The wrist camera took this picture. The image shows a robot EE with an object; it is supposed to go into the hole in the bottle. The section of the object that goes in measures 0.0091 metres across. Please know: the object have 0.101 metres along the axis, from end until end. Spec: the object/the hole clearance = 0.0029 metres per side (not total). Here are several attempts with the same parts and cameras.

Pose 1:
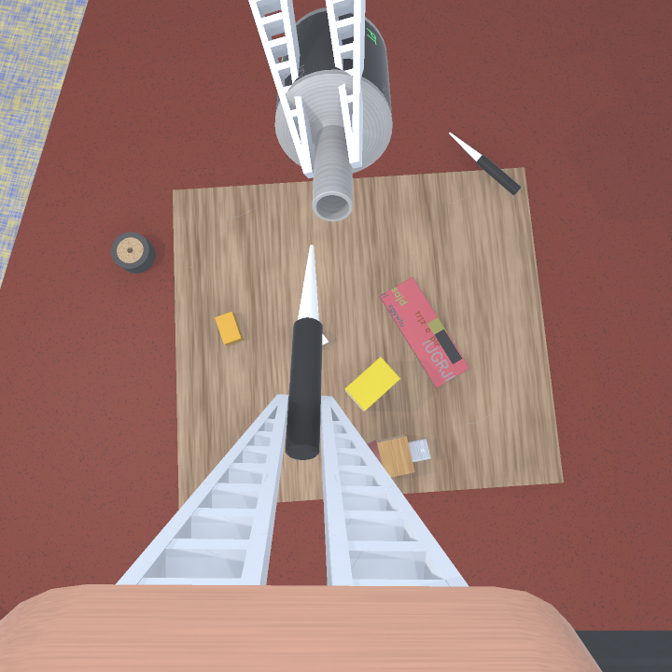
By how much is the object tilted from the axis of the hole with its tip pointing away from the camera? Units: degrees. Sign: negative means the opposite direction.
3.7
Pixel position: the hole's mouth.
(332, 207)

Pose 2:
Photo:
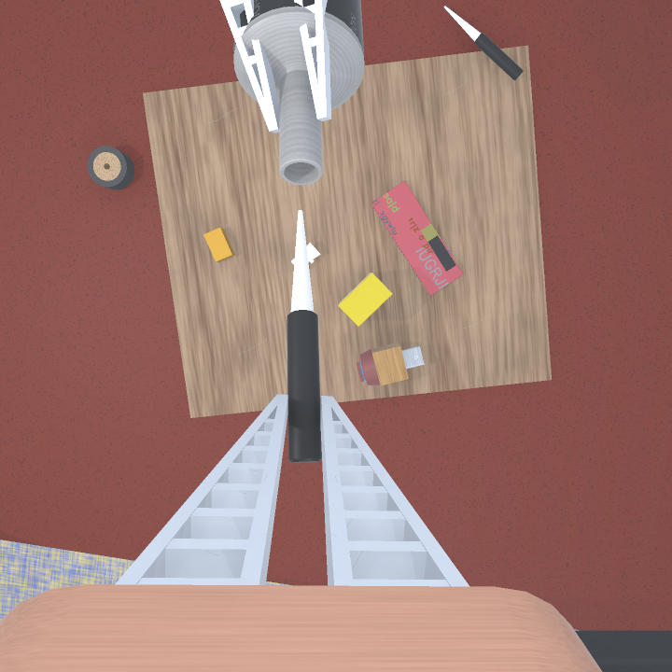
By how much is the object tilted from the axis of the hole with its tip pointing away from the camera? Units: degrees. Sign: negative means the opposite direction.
-0.5
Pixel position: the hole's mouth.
(301, 173)
